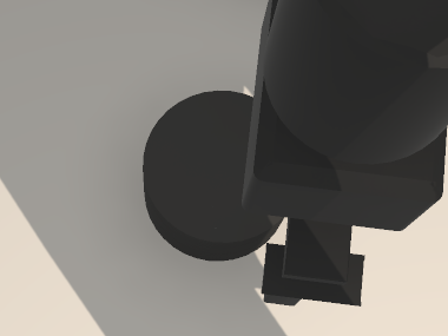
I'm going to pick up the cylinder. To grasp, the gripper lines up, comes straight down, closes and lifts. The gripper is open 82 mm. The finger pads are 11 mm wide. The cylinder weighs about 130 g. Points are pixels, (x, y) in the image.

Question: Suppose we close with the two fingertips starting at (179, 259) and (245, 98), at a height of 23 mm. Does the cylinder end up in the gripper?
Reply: Yes
